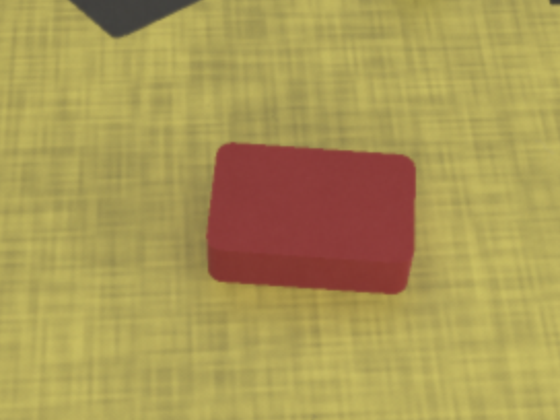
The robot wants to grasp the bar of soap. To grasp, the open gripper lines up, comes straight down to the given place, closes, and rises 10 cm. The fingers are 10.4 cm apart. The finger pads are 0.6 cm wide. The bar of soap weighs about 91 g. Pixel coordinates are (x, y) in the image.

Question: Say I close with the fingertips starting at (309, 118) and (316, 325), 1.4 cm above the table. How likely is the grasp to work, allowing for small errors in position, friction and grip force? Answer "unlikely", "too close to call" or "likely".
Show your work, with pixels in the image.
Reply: Way in: clear.
The fingers overlap it by 1.0 cm from their tips.
Width at the pads: 5.4 cm
Once gripped, the pads press on it about 5° from head-on.
Weight: about 91 g
Center of mass: (311, 217), 0.0 cm horizontally from the middle of where it's gripped
The pads can hold that.
Answer: likely
